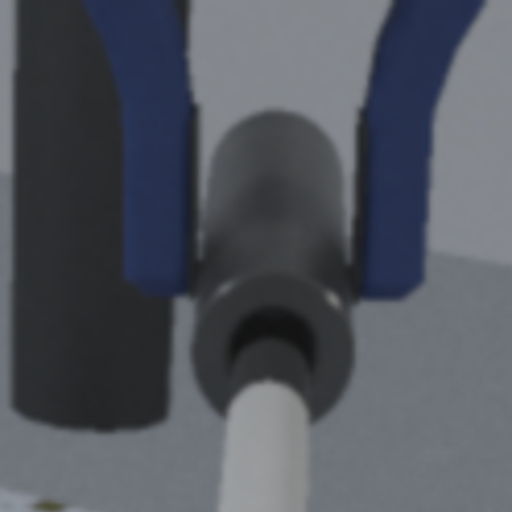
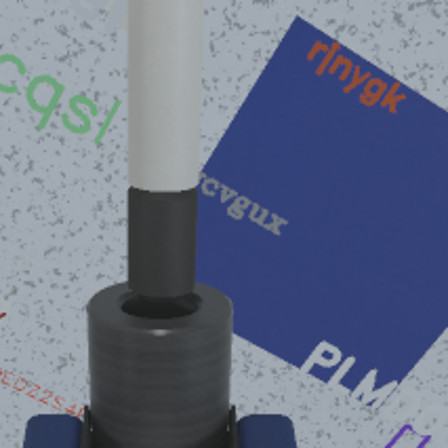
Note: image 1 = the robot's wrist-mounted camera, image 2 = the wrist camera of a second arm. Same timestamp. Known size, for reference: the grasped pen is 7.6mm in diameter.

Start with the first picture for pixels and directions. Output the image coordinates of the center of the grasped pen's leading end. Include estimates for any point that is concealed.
[270, 374]
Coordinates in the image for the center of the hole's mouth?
[272, 355]
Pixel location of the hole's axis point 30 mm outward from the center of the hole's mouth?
[271, 477]
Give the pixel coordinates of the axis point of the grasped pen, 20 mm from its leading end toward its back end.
[266, 453]
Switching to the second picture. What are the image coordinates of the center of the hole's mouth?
[159, 302]
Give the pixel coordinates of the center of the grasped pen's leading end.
[161, 293]
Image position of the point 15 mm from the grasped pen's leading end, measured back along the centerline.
[163, 158]
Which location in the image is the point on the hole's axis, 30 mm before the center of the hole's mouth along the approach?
[159, 11]
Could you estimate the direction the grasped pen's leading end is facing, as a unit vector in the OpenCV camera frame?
[-0.02, 0.86, 0.51]
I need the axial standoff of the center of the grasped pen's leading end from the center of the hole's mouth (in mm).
0.4
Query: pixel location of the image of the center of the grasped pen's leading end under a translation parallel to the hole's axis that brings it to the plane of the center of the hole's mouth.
[161, 296]
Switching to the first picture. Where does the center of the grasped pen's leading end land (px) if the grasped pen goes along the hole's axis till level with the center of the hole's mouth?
[270, 372]
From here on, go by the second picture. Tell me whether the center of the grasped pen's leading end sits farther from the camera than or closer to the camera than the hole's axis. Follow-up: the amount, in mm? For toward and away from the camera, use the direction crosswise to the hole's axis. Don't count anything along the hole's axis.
1.7 mm farther
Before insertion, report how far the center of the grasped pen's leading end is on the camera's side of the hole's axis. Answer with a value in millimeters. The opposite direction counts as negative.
-1.7
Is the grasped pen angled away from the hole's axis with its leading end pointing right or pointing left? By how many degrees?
1 deg left
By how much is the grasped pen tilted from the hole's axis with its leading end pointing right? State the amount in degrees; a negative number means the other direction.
-1
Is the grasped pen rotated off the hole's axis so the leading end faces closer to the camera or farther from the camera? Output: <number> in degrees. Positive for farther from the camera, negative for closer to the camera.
0
